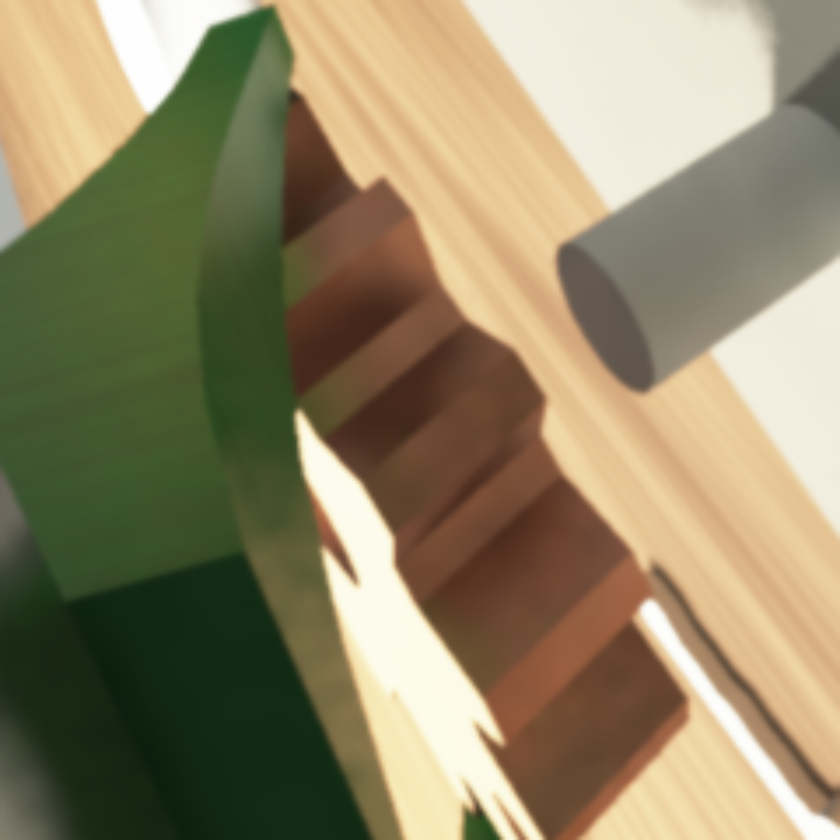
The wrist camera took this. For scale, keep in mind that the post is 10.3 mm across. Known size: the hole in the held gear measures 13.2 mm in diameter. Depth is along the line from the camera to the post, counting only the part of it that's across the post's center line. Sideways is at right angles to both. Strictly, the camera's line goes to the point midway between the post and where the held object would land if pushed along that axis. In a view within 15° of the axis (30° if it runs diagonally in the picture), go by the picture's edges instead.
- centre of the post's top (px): [602, 317]
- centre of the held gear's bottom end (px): [424, 381]
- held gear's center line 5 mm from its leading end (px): [362, 432]
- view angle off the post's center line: 69°
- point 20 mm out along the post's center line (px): [340, 491]
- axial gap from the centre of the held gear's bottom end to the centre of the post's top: 0.0116 m
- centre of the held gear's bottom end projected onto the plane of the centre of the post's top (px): [566, 289]
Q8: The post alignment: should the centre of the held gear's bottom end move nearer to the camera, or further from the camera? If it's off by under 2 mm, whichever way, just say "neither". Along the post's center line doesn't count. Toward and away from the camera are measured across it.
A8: nearer
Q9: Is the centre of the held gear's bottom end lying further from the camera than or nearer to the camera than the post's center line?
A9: further
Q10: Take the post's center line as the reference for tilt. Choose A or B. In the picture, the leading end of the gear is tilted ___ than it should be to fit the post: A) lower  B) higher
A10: B
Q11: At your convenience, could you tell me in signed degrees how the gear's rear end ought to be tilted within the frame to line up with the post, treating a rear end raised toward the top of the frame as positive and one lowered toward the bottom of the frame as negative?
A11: +6°
